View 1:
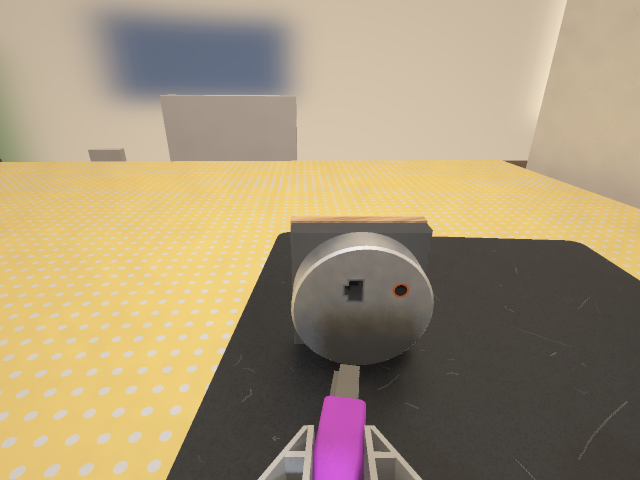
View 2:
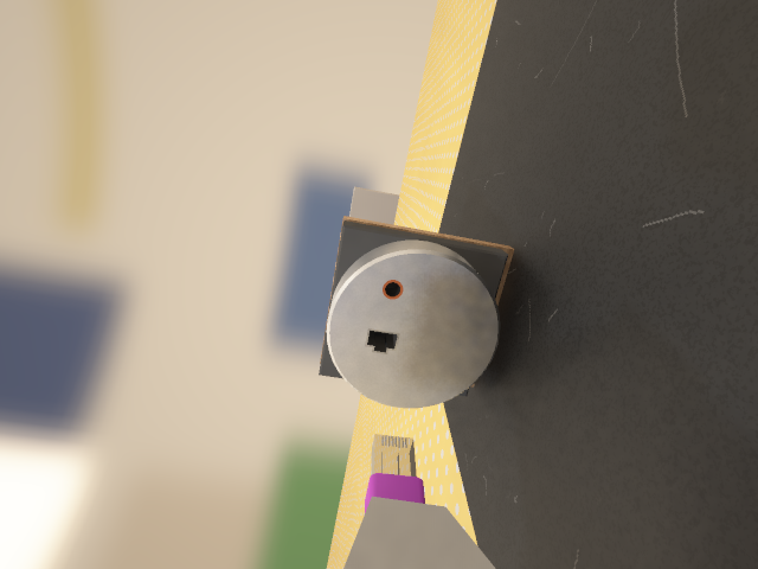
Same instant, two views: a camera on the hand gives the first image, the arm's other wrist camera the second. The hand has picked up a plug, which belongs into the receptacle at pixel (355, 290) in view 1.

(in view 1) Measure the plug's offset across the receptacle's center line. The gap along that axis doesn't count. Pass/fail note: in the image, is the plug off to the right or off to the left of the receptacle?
Off to the left
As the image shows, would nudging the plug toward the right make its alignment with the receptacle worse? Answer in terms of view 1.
No
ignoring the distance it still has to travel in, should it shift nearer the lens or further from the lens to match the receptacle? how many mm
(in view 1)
nearer the lens, 1 mm
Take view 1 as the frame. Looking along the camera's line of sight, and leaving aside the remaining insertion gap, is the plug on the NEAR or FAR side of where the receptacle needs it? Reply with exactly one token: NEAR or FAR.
FAR
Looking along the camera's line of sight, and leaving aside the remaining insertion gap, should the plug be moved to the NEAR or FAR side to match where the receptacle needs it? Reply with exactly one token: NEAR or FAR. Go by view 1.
NEAR
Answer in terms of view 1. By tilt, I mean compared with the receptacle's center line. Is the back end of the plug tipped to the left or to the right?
left
